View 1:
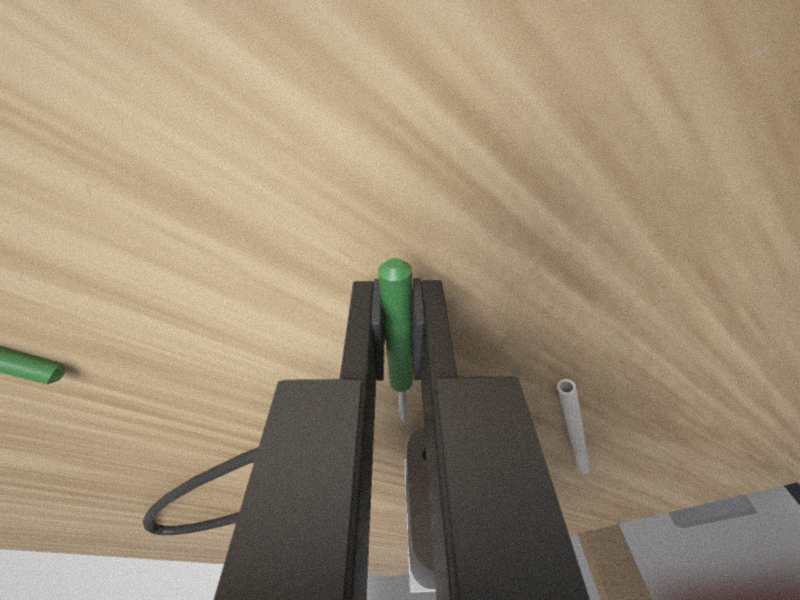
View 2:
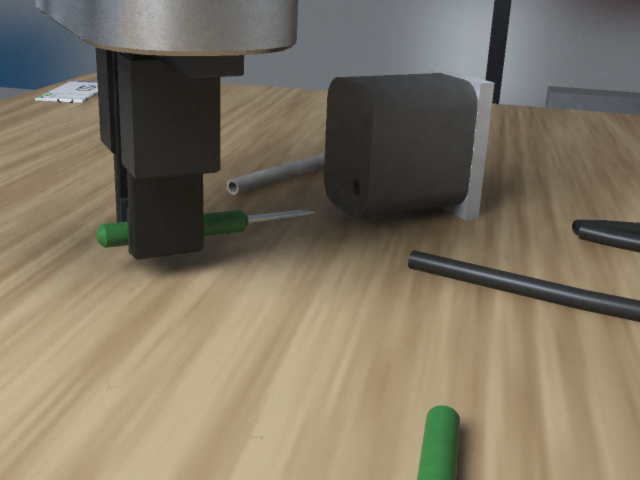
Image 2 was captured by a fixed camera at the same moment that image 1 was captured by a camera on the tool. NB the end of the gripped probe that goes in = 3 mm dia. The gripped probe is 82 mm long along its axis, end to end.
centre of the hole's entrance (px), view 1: (428, 454)
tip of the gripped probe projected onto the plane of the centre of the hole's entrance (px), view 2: (369, 205)
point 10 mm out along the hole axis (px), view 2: (334, 190)
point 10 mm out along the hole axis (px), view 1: (429, 444)
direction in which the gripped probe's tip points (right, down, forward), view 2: [0.87, -0.11, 0.47]
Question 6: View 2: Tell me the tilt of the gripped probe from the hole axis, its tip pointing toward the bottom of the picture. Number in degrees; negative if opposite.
1
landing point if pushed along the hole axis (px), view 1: (403, 446)
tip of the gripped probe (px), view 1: (403, 421)
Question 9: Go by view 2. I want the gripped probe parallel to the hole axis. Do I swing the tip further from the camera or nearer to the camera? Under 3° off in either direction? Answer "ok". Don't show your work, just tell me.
ok
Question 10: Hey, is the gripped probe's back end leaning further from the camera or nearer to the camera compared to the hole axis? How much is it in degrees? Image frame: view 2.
nearer, 2°
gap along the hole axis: 23.9 mm
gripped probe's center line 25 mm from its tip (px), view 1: (401, 389)
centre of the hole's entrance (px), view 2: (356, 187)
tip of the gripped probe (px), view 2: (314, 212)
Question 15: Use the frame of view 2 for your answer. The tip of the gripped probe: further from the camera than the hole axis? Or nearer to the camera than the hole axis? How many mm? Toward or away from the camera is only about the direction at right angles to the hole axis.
nearer, 9.1 mm
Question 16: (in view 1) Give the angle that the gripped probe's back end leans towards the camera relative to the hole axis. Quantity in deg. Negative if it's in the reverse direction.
2
